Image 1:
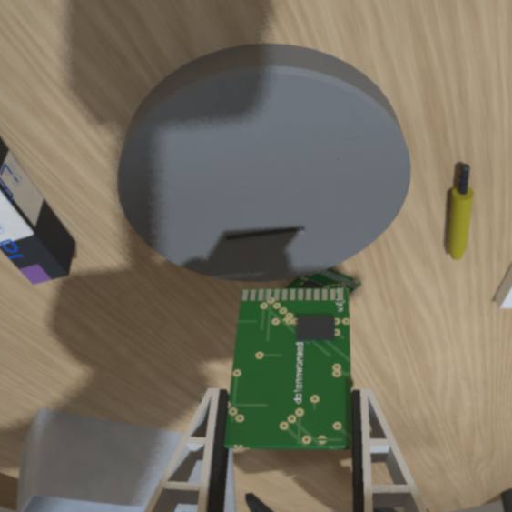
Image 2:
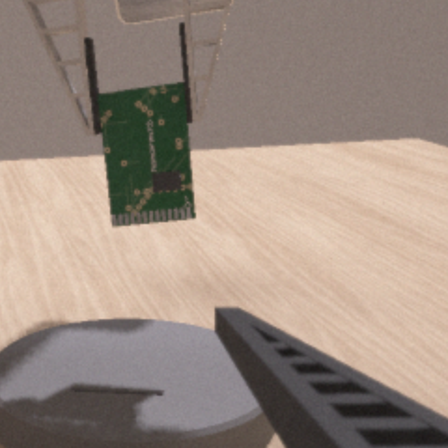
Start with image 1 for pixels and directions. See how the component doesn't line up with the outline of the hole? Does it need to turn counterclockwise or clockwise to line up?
counterclockwise
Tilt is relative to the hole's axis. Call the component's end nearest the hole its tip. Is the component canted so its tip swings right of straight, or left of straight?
Right
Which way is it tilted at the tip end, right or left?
right
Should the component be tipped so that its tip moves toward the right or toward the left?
Its tip should move toward the left.
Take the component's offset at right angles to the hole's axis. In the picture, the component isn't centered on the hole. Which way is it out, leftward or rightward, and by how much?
Rightward, 8 mm
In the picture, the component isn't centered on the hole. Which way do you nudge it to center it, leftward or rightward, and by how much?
Leftward, 8 mm
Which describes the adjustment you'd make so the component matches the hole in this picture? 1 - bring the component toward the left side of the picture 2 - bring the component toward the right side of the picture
1
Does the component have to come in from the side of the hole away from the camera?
No
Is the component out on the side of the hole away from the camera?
No
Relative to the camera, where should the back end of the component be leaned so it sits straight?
Away from the camera
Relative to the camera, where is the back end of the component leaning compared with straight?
Toward the camera
